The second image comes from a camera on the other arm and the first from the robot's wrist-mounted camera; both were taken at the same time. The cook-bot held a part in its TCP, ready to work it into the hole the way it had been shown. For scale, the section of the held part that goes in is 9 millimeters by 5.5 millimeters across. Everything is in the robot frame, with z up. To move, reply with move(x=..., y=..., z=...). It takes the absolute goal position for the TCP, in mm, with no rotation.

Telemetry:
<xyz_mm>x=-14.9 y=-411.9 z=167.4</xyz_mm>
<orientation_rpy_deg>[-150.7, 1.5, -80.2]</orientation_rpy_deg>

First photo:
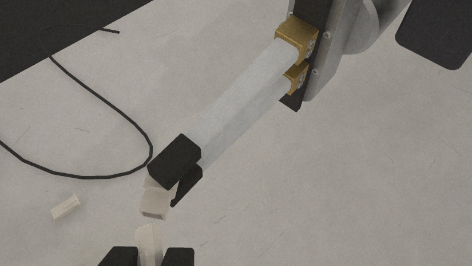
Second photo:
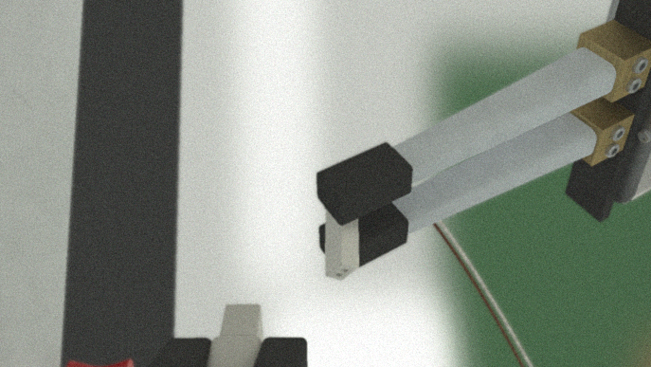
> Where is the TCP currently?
x=-14.9 y=-411.9 z=167.4
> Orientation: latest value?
[-150.7, 1.5, -80.2]
